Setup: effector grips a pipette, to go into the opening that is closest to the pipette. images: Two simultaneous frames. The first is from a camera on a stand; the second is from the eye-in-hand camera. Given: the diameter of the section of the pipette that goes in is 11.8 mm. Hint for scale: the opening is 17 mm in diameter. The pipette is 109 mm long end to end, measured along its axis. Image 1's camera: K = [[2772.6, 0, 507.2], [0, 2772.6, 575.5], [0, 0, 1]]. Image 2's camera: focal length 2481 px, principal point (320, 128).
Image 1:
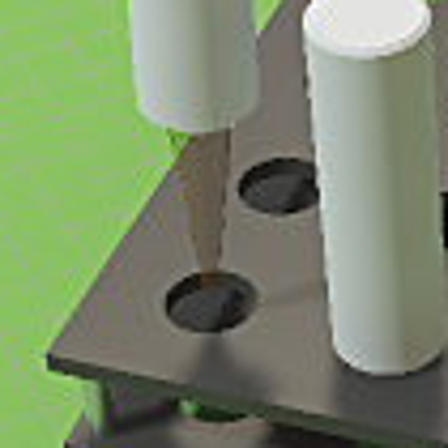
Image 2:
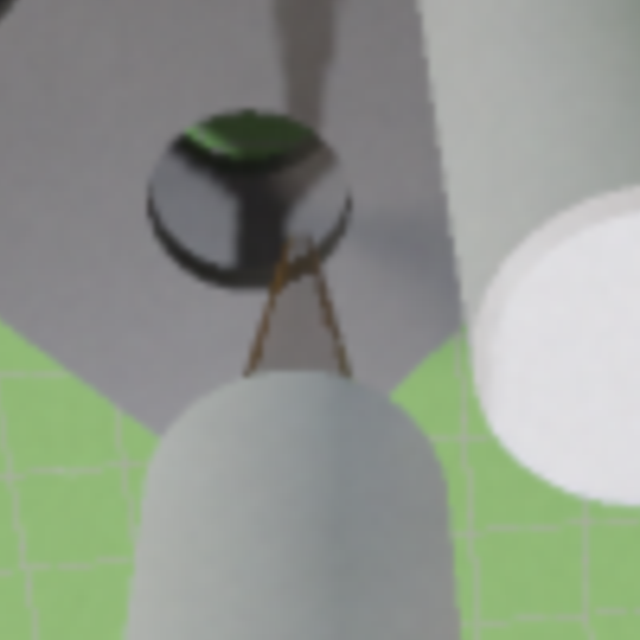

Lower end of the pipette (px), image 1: (211, 290)
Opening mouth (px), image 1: (211, 301)
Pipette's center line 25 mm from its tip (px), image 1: (203, 174)
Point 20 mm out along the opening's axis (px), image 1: (199, 214)
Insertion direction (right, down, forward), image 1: [0.02, 0.69, 0.73]
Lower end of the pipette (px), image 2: (300, 245)
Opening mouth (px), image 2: (249, 202)
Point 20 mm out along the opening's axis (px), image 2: (247, 322)
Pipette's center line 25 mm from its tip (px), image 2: (297, 392)
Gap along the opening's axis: 6.2 mm
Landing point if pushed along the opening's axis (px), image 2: (299, 210)
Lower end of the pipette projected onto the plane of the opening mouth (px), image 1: (214, 317)
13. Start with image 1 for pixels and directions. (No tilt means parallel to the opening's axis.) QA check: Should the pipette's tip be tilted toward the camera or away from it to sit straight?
The tip should be tilted 2° away from the camera.
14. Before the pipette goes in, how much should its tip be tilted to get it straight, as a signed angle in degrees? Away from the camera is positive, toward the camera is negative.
+2°
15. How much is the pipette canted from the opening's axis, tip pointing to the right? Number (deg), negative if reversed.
-3
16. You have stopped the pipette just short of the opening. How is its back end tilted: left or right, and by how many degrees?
Right, 3°
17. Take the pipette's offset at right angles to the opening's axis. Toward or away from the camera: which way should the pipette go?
Away from the camera
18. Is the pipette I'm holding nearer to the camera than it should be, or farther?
It's nearer than it should be.
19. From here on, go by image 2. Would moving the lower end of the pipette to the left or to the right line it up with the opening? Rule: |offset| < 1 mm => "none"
Left
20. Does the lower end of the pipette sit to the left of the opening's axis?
No
